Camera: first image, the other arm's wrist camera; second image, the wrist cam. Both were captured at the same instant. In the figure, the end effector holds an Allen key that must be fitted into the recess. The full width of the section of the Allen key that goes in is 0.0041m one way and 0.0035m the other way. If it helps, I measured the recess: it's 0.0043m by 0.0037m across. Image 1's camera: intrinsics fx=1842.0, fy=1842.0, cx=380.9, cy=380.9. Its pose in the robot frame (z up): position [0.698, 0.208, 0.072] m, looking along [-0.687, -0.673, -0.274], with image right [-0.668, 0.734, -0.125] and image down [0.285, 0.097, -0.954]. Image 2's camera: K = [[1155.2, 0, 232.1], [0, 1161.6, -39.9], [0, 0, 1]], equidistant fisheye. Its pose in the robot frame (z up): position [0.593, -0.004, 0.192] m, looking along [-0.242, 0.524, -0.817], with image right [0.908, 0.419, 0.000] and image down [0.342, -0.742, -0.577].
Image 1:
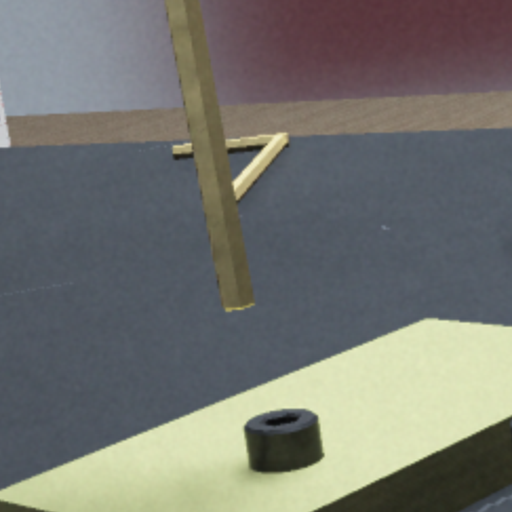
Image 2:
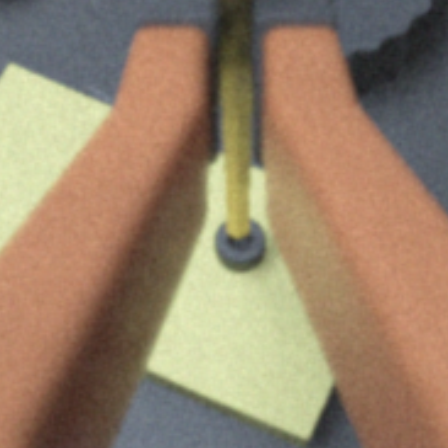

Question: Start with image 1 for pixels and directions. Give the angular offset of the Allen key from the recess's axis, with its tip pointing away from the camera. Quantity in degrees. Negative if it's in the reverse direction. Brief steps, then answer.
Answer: If it were straight, the Allen key would be seen about 77° from end-on
It's seen about 78° from end-on
Its top leans 78 - 77 = 1° farther from the camera, so its tip points closer to the camera
Final answer: -1

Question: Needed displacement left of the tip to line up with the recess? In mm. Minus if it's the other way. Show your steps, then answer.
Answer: Tip at (238, 306), recess at (280, 419)
Gap along the axis ≈ 13.2 mm
Pushed straight in, it lands at (255, 418)
Its miss has a component of 24.3 px left
Scale that way ≈ 8.88 px/mm
Offset = 24.3 / 8.88 = 2.7 mm
Final answer: -2.7

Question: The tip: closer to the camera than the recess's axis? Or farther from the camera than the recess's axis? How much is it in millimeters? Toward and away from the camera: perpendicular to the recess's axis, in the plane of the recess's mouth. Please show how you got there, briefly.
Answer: Image 1: tip at (238, 306), recess at (280, 419)
Image 2: tip at (238, 226), recess at (240, 238)
Let g be the gap along the axis, d the offset away from image 1's camera, and s the offset to the right in image 1
s ≈ -2.7 mm
In image 1 it looks 13.1 mm out along the axis: 0.96 g + 0.29 d = 13.1
In image 2 it looks -0.4 mm across the axis (right is positive): -0.91 d - 0.41 s = -0.4
Solving: g = 13.1 mm, d = 1.7 mm
Final answer: 1.7 mm farther
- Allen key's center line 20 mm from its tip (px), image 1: (205, 128)
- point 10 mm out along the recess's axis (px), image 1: (267, 333)
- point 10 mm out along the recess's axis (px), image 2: (240, 215)
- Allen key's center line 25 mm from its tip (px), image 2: (237, 163)
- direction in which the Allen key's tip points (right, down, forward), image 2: [0.01, 0.54, 0.84]
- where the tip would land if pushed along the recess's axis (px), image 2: (237, 256)
